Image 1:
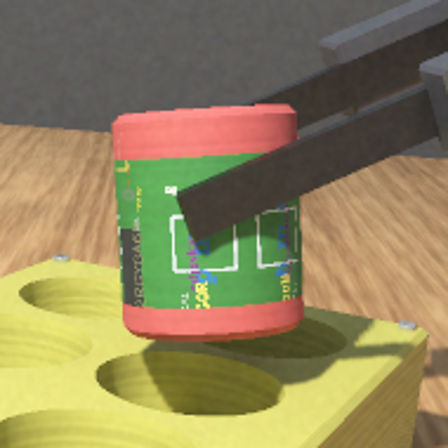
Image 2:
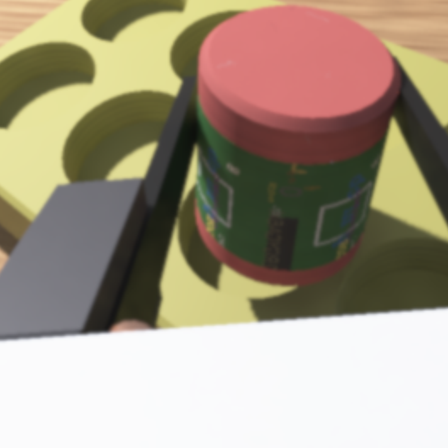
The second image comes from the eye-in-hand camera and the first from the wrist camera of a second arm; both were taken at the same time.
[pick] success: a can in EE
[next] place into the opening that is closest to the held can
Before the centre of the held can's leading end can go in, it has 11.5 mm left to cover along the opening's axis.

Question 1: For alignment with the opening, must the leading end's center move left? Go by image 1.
yes
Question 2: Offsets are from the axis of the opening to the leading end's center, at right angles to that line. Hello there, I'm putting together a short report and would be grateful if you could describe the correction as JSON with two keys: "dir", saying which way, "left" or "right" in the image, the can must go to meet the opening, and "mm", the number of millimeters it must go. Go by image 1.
{"dir": "left", "mm": 4.4}
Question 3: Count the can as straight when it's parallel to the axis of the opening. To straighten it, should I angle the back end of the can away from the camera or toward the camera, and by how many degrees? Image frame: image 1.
Toward the camera, 8 degrees
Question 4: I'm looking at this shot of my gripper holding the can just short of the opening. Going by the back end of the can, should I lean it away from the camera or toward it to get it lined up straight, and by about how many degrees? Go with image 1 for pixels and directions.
Toward the camera, 8°
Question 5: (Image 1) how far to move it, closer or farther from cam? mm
closer, 8.9 mm
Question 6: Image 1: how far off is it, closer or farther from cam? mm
farther, 8.9 mm
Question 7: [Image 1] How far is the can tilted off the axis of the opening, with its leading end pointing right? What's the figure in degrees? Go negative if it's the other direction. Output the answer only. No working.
+8
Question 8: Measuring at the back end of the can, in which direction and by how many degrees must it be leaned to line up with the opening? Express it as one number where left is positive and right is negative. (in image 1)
-8°
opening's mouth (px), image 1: (189, 381)
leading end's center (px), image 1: (213, 328)
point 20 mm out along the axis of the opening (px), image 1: (197, 303)
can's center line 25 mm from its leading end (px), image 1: (208, 227)
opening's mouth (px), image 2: (256, 218)
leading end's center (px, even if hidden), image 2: (279, 214)
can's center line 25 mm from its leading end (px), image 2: (288, 146)
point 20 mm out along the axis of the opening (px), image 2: (248, 175)
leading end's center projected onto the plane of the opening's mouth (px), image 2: (282, 238)
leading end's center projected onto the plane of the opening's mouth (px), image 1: (208, 372)
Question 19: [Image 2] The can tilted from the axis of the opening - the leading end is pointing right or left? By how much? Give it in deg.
11° left
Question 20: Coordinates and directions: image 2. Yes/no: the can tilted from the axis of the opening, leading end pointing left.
yes
